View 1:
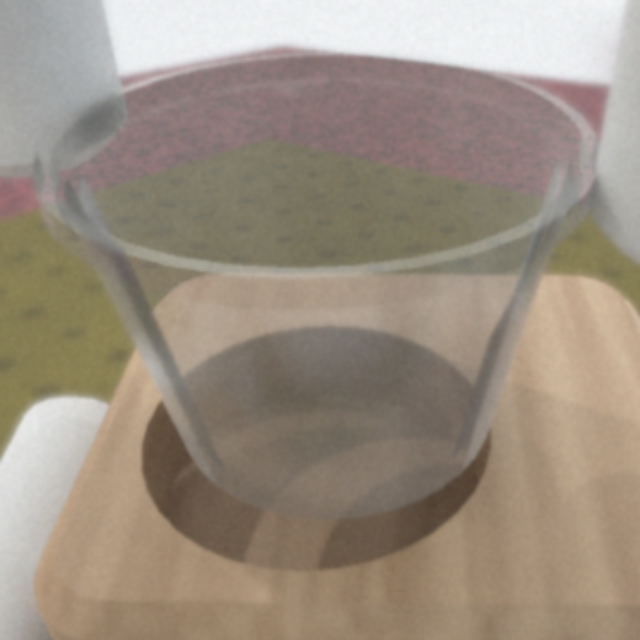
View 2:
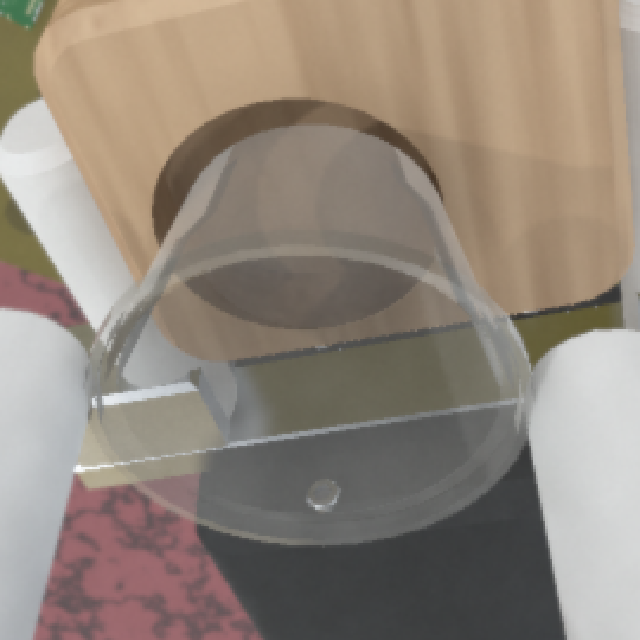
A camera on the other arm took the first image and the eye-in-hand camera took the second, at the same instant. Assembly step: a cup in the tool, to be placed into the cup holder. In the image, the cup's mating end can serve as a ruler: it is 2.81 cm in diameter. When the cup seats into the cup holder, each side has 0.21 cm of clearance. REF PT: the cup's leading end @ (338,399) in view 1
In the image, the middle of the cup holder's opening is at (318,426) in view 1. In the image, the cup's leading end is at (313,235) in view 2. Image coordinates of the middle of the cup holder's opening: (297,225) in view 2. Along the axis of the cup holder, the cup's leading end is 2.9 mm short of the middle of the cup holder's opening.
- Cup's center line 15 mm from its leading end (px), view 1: (330,258)
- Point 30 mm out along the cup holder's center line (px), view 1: (293,112)
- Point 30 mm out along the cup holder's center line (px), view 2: (286,438)
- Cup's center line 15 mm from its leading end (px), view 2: (310,333)
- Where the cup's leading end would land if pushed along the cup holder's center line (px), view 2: (313,218)
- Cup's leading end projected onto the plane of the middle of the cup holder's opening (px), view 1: (339,422)
